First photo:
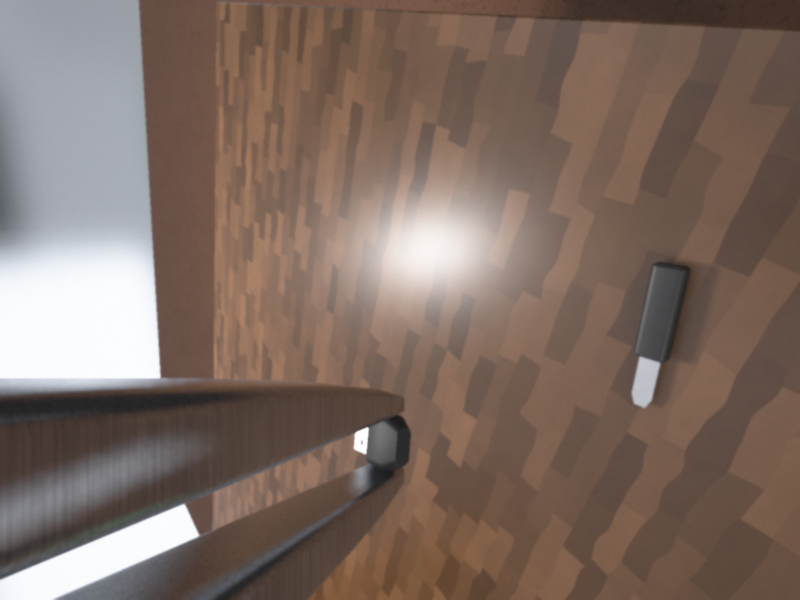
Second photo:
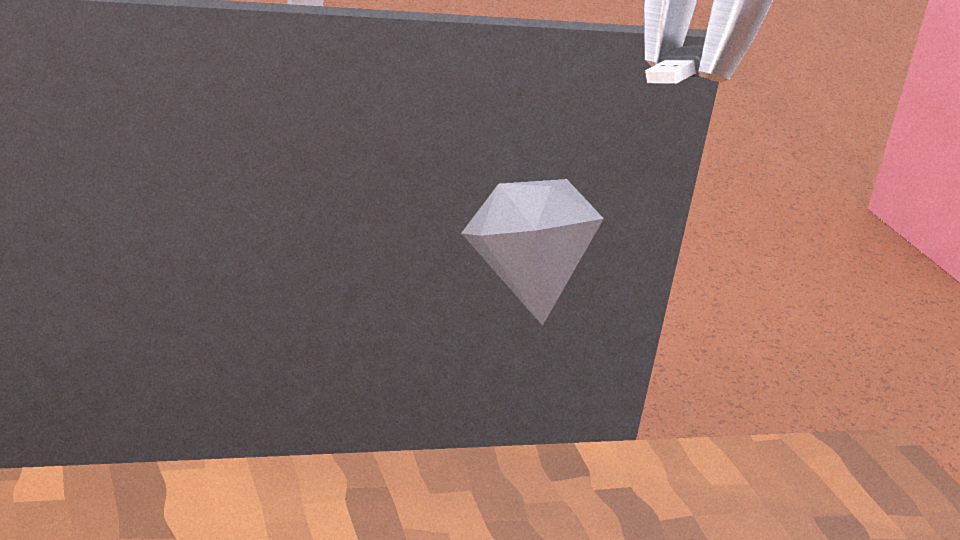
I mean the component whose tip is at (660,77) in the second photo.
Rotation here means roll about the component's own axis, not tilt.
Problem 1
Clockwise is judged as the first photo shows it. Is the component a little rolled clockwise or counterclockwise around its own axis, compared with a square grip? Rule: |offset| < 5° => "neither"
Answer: Clockwise
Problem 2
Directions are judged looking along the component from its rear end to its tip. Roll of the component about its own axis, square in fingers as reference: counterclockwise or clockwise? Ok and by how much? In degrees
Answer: 7.7° clockwise
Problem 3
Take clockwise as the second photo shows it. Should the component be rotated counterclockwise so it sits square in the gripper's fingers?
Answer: No
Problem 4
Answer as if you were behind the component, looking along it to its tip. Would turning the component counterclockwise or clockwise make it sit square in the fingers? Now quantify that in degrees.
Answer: 7.7° counterclockwise
